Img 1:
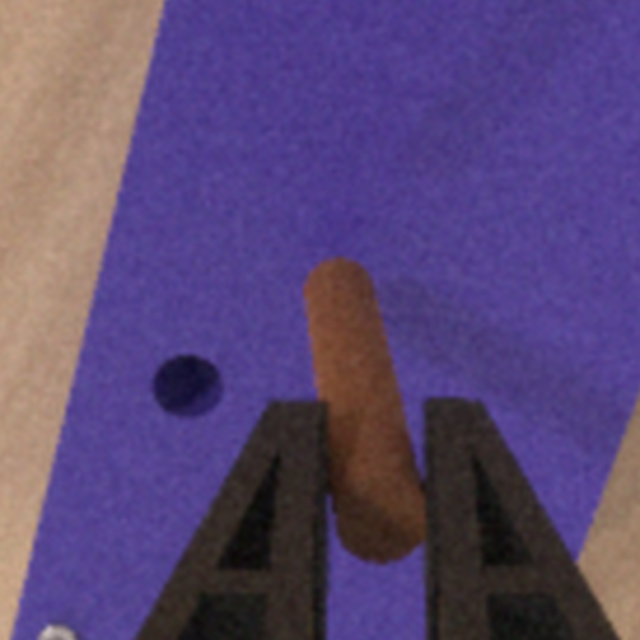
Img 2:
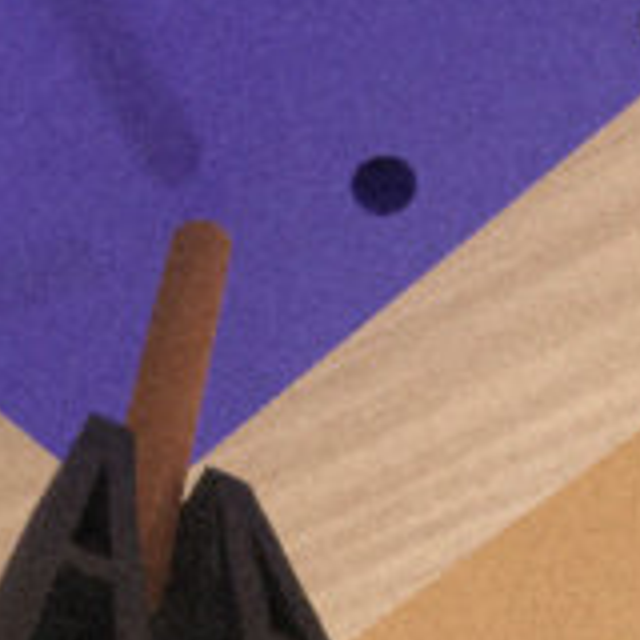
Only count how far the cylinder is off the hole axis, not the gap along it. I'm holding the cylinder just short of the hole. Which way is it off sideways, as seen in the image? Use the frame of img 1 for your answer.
Right.
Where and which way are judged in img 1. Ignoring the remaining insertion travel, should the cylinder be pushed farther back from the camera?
Yes.
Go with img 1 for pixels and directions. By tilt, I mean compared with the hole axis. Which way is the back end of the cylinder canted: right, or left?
It's canted right.
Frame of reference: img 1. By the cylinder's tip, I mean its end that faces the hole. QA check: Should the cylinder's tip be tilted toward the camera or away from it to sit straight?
The tip should be tilted 6° toward the camera.
